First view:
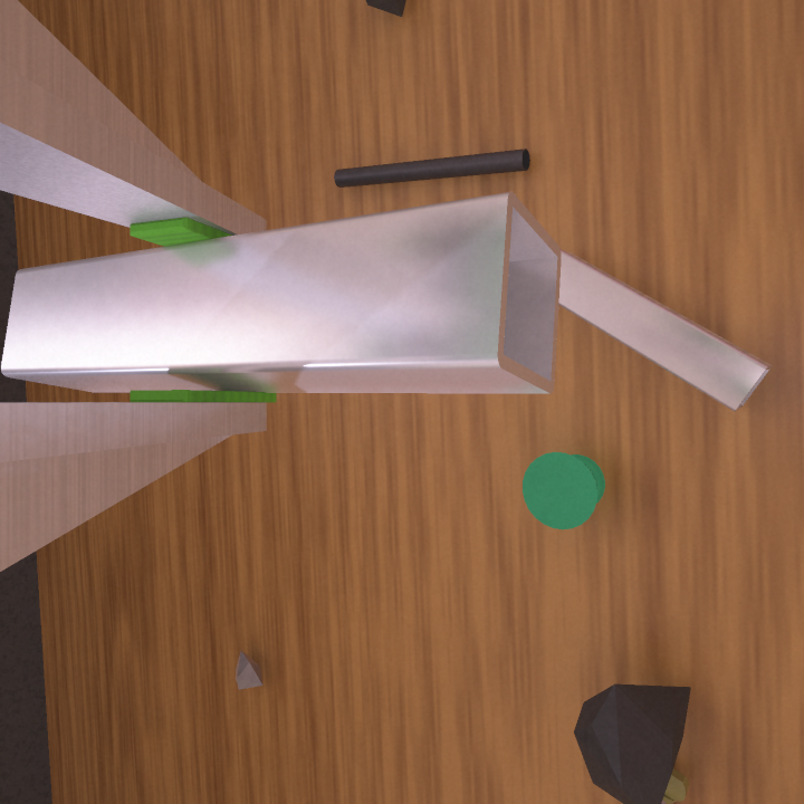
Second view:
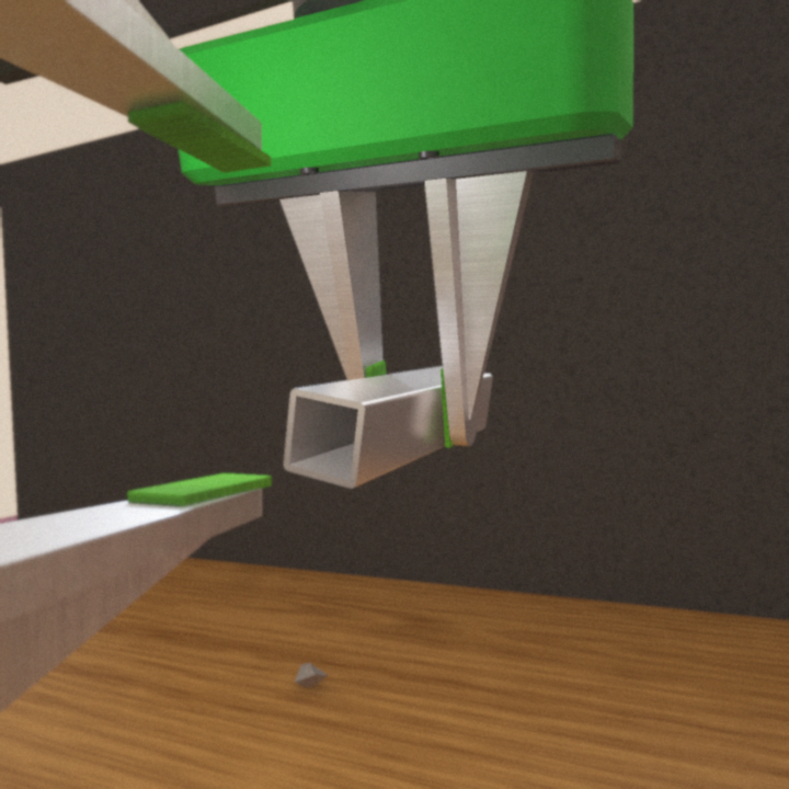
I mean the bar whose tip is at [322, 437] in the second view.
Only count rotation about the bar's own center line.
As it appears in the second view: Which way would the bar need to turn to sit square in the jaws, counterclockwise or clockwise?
counterclockwise

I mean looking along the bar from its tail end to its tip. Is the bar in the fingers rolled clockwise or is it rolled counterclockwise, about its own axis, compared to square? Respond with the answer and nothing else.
counterclockwise
